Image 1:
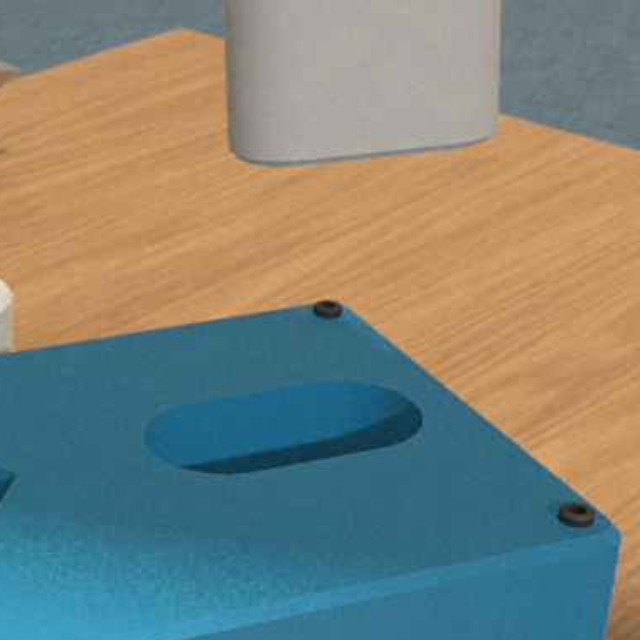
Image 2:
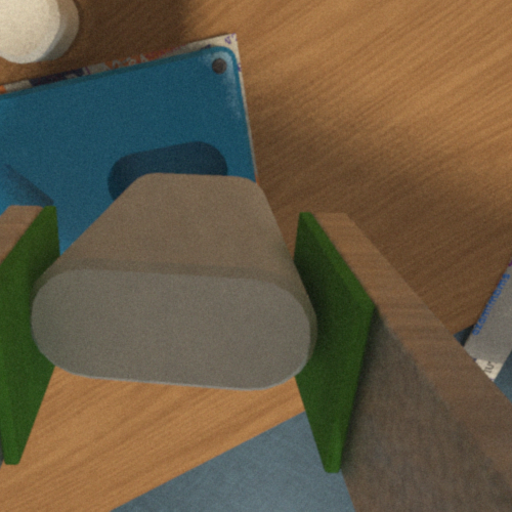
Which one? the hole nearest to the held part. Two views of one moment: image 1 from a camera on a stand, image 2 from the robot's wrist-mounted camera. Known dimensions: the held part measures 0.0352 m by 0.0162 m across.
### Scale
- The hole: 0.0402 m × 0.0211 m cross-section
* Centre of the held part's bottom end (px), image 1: [362, 143]
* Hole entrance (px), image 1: [284, 425]
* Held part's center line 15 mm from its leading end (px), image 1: [361, 28]
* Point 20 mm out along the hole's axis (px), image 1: [293, 291]
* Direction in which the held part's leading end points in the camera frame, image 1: [0.08, 0.91, 0.42]
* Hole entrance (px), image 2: [167, 179]
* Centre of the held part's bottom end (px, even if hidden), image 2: [195, 206]
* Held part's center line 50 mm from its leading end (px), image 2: [176, 287]
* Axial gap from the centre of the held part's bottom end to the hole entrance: 39 mm
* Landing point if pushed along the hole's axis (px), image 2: [195, 167]
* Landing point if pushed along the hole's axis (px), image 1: [340, 408]

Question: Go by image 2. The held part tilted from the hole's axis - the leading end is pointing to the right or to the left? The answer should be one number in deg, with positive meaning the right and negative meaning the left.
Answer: 3

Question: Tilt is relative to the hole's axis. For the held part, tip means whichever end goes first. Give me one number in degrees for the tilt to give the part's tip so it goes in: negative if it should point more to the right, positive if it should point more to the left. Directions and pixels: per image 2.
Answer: +3°

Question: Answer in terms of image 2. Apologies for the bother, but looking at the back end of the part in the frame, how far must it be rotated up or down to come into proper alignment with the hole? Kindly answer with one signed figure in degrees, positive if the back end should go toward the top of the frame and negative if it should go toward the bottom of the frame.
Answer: -5°

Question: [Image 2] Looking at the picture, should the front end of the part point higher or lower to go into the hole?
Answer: higher

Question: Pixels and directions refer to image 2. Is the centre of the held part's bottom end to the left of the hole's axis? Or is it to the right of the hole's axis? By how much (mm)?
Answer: Right, 9 mm

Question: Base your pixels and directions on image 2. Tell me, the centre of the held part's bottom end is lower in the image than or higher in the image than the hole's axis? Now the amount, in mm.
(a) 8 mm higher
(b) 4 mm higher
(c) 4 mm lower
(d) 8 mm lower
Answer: b

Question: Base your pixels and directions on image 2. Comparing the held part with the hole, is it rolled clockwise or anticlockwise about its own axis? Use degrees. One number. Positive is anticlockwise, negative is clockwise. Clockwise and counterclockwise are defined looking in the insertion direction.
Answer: -13

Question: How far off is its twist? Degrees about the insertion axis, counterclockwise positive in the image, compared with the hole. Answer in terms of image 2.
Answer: -13

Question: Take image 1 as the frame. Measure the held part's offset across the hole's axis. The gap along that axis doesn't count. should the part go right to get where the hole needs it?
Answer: no

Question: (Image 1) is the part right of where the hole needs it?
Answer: yes

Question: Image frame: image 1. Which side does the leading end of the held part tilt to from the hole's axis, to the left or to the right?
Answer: Right

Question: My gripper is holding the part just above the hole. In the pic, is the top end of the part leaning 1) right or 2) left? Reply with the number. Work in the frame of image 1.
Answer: 2
